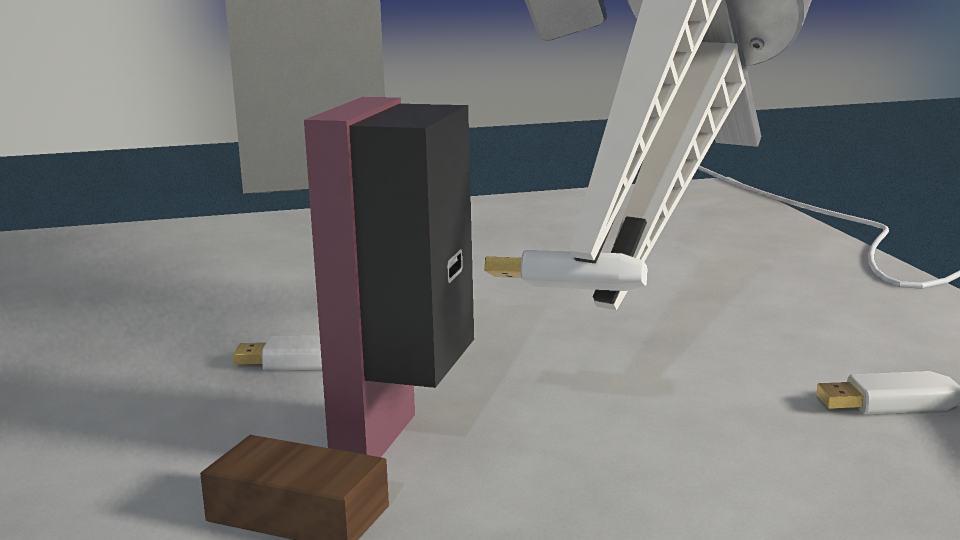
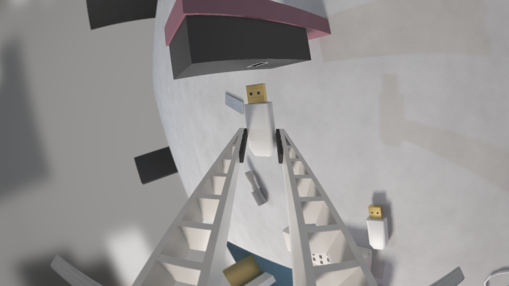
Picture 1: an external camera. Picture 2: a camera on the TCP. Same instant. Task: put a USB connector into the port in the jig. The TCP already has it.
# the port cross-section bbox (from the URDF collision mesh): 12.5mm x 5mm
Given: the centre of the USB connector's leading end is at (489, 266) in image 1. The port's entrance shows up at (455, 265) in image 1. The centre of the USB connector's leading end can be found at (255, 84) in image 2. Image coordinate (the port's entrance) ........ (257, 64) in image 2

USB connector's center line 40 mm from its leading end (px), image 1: (619, 272)
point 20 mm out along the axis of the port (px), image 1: (517, 270)
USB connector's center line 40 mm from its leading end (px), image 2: (262, 144)
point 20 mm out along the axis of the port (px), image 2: (261, 95)
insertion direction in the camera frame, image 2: [-0.15, -0.95, -0.28]
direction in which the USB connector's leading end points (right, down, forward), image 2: [-0.13, -0.95, -0.27]
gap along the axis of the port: 1.2 cm
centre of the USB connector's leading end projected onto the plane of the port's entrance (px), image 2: (252, 65)
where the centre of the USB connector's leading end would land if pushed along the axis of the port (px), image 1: (451, 264)
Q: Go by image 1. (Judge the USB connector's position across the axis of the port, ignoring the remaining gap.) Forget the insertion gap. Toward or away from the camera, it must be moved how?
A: Away from the camera
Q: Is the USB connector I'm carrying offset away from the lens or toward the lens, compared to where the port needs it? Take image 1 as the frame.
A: It's offset toward the lens.
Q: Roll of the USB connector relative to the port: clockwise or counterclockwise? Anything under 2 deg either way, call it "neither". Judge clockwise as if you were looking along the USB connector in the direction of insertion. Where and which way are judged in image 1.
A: clockwise
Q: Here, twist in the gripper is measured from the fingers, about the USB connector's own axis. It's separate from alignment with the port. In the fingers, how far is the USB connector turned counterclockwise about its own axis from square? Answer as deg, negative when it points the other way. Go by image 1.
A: 25
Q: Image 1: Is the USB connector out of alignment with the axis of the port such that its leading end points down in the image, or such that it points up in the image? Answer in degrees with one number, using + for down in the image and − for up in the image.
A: 1
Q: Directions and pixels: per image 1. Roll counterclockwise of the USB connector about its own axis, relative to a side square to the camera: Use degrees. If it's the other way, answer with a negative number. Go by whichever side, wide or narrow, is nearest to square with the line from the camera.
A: -9
